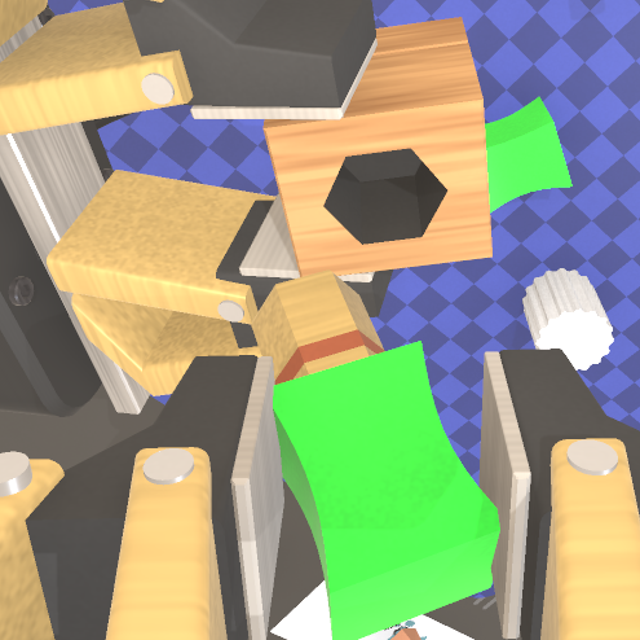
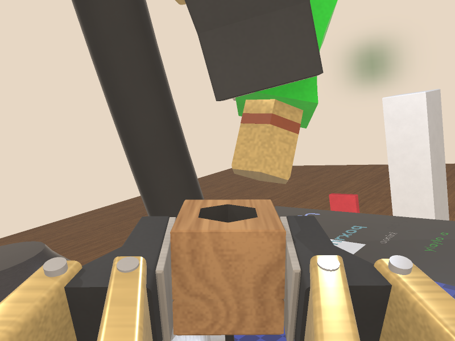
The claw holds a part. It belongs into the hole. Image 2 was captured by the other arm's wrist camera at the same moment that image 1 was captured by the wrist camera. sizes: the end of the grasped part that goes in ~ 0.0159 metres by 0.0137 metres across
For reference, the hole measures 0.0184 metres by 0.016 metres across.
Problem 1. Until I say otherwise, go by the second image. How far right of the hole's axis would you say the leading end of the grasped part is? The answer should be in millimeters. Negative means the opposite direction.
+8.2
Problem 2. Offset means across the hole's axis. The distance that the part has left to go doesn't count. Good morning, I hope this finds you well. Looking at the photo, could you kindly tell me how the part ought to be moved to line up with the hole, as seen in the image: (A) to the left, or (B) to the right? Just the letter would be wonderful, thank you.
A
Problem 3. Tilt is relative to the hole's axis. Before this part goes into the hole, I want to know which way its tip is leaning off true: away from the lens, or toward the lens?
Toward the lens
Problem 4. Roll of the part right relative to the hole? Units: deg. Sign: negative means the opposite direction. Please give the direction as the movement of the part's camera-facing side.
-7
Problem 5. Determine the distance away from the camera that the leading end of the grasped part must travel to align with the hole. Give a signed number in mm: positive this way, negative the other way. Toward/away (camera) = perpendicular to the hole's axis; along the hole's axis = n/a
+12.6
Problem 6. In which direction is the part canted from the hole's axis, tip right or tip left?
Left
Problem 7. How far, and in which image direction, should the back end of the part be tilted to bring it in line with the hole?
12° to the left
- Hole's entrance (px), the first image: (385, 198)
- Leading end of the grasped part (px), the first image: (304, 306)
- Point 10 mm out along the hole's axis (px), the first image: (388, 240)
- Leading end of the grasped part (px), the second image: (259, 176)
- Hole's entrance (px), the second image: (227, 212)
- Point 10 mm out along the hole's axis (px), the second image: (227, 177)
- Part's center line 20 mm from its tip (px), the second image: (276, 98)
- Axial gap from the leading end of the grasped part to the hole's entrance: 12.6 mm
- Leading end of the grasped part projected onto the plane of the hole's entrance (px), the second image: (259, 227)
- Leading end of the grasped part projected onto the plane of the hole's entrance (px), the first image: (307, 249)
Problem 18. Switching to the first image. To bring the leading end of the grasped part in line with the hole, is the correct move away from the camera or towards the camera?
Towards
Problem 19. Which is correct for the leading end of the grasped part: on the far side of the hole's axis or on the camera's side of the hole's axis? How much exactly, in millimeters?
Far side, 9.6 mm
